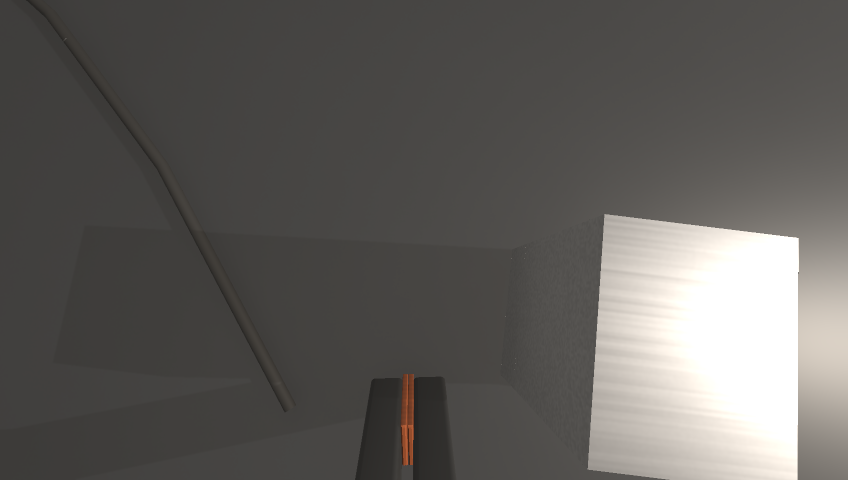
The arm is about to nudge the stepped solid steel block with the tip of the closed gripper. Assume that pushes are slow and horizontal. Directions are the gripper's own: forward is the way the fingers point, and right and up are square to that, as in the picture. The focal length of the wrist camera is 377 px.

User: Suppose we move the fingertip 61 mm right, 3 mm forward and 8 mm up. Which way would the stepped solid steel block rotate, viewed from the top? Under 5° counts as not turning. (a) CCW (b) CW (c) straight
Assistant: a

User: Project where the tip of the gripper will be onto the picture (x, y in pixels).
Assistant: (613, 355)

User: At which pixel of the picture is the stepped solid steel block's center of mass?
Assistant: (628, 329)

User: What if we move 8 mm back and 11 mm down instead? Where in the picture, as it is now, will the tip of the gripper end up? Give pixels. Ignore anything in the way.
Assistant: (409, 441)

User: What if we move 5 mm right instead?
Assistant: (424, 390)
